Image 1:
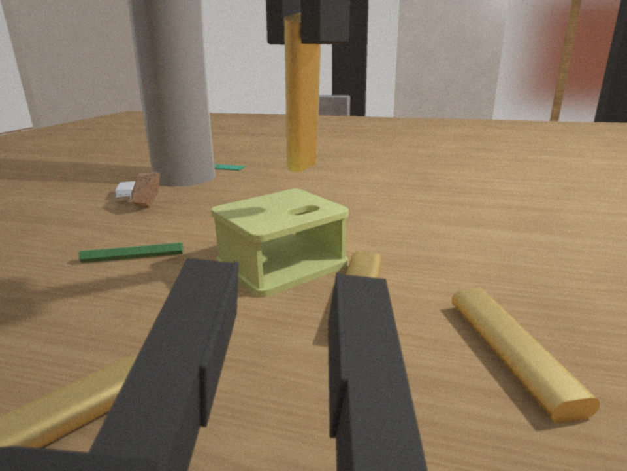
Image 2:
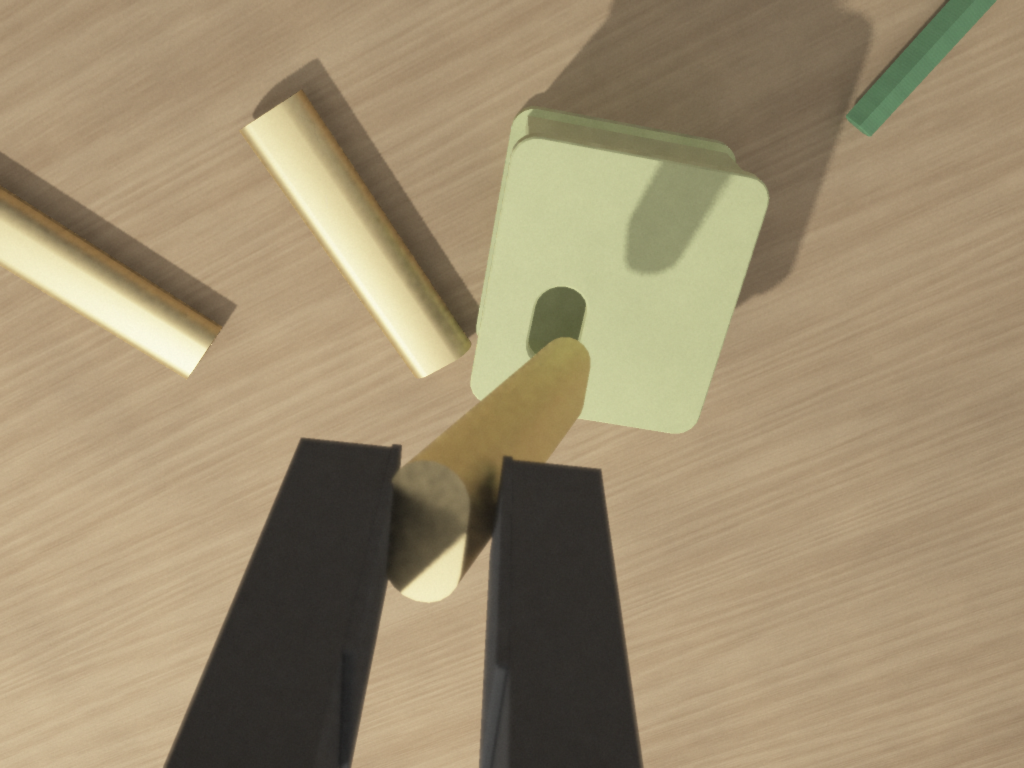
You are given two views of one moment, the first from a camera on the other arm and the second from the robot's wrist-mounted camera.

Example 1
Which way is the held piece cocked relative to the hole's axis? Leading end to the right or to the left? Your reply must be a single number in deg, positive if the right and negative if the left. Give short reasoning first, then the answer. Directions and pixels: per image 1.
Leading end at (301, 164)
50 mm back along its center line: (302, 81)
If it were straight, that would be at (299, 74)
The difference has a component of 3.0 px to the right
At about 1.89 px/mm, that's 3.0 / 1.89 = 1.6 mm
Its rear end leans asin(1.6 / 50) = 2° that way, so its leading end points to the left
Answer: -2
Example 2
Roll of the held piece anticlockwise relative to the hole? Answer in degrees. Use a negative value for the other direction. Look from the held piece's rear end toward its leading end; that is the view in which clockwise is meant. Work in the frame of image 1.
3
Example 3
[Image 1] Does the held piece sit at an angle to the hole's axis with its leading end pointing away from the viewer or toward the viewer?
Away
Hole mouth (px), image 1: (303, 209)
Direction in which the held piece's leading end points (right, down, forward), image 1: [-0.03, 0.74, 0.68]
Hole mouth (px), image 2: (557, 328)
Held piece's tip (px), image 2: (562, 381)
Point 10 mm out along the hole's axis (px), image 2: (559, 345)
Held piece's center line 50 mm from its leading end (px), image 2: (495, 455)
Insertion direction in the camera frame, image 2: [0.01, -0.46, 0.89]
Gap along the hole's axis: 28.2 mm
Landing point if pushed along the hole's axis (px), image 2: (557, 328)
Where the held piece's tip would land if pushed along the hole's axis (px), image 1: (303, 209)
